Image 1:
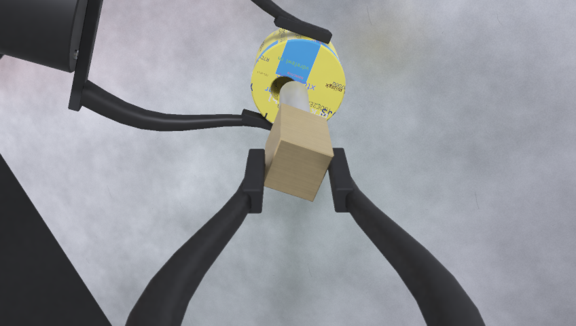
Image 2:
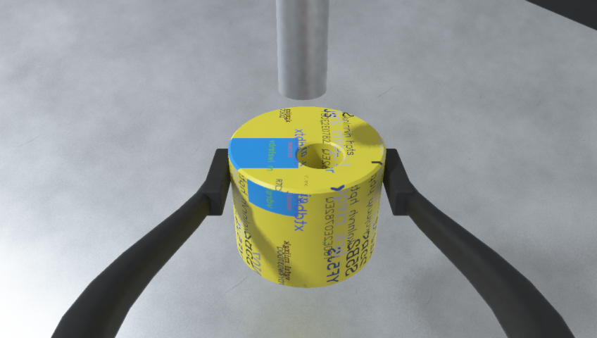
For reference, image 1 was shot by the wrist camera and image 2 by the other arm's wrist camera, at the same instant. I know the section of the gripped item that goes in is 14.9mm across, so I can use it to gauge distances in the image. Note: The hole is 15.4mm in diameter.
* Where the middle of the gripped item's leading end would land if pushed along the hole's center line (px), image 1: (293, 82)
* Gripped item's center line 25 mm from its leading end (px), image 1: (294, 111)
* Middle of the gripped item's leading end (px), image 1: (293, 94)
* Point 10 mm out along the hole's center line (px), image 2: (321, 128)
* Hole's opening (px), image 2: (320, 154)
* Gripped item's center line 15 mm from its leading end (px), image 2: (302, 42)
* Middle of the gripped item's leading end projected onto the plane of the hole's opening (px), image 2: (302, 148)
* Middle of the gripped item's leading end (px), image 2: (302, 88)
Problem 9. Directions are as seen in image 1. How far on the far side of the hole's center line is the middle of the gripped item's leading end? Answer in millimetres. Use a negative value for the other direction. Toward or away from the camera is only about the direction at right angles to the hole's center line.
-4.4
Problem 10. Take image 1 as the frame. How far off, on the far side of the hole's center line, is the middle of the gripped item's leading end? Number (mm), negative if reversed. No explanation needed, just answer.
-4.4
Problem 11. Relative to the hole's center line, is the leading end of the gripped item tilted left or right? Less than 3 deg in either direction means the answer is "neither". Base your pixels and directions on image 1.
neither
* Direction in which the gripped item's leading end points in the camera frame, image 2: [0.00, 0.81, 0.58]
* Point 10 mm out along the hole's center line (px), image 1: (284, 95)
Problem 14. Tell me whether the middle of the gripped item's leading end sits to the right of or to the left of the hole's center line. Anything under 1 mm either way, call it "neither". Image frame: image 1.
Right
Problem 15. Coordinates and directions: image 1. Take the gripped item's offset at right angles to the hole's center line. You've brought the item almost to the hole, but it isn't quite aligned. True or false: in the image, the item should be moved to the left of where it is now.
True
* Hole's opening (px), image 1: (284, 90)
